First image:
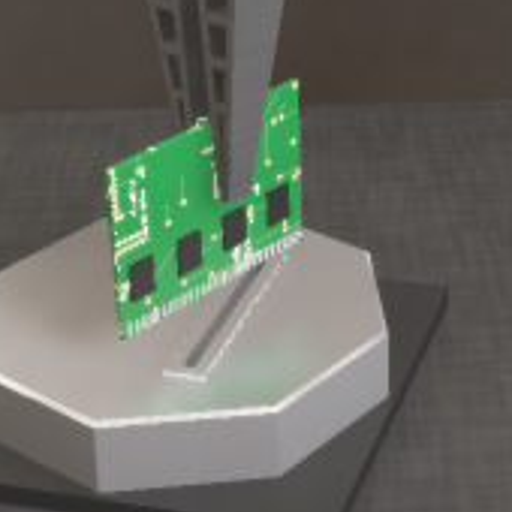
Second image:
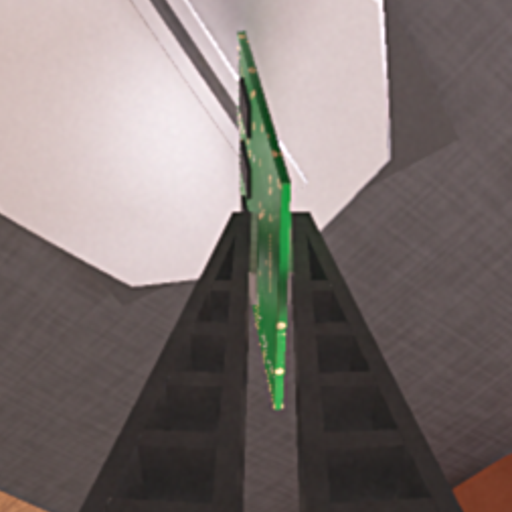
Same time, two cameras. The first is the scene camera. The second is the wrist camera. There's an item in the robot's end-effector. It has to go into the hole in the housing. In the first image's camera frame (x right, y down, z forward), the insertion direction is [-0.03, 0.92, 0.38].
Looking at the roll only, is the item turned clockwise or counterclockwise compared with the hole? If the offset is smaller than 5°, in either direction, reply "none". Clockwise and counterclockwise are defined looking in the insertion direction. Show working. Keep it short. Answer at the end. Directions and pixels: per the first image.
Across its leading end, its midline runs from [123, 338] to [297, 240]
Matched to the hole, that would run from [172, 357] to [251, 224]
So it's rolled about 30° clockwise
Answer: Clockwise

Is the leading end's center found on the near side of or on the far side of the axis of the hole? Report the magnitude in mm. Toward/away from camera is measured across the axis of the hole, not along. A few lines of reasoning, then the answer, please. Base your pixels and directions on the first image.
The first image: leading end at [214, 287], hole at [230, 305]
The second image: leading end at [242, 148], hole at [219, 92]
Let g be the gap along the axis, d the offset away from the first image's camera, and s the offset to the right in the first image
s ≈ -3.8 mm
In the first image it looks 4.5 mm out along the axis: 0.86 g + 0.51 d = 4.5
In the second image it looks 12.2 mm out along the axis: 0.46 g - 0.57 d - 0.69 s = 12.2
Solving: g = 10.3 mm, d = -8.5 mm
Answer: Near side, 8.5 mm

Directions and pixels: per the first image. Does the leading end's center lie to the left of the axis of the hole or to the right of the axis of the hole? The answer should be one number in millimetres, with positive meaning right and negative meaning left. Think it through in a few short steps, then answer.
Leading end at [214, 287], hole at [230, 305]
Gap along the axis ≈ 10.3 mm
Pushed straight in, it lands at [215, 324]
Its miss has a component of 15.4 px left
Scale that way ≈ 4.09 px/mm
Offset = 15.4 / 4.09 = 3.8 mm
Answer: -3.8

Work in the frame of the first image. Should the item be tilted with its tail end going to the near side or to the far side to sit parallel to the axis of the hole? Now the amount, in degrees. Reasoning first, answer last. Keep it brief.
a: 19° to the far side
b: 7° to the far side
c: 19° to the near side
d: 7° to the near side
If it were straight, the item would be seen about 60° from end-on
It's seen about 53° from end-on
Its tail end leans 60 - 53 = 7° to the near side, so its leading end points to the far side
Answer: b

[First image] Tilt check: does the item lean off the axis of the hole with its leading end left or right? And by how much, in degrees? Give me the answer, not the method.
0°
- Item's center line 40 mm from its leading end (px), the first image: [206, 149]
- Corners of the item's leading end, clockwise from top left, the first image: [121, 337], [295, 239], [299, 241], [126, 340]
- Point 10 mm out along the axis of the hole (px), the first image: [228, 270]
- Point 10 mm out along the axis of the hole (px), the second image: [220, 114]
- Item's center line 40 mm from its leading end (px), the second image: [274, 284]
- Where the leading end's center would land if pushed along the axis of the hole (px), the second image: [240, 124]

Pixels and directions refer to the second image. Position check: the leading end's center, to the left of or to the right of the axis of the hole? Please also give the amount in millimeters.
Right, 4.0 mm

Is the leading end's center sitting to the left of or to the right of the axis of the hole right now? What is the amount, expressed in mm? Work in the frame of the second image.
Right, 4.0 mm

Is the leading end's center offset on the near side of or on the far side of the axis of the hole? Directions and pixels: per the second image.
Far side
